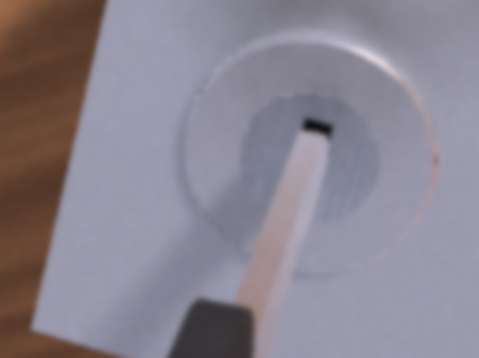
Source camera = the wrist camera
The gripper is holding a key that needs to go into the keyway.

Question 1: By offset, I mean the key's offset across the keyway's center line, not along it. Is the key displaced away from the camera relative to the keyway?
No
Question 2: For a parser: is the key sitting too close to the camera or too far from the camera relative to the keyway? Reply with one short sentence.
It is too close to the camera.
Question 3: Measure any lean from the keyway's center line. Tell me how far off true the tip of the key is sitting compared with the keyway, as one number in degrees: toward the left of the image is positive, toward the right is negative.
-3.6°
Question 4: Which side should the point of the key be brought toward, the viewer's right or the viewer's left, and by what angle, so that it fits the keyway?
The viewer's left, 3.6°
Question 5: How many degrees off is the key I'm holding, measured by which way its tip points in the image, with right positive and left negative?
3.6°
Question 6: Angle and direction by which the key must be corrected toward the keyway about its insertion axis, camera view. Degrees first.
9.4° clockwise
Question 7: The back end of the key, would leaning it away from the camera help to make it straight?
No
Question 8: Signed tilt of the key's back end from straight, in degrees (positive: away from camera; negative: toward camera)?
+10.7°
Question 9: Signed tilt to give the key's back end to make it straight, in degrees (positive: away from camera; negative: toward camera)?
-10.7°
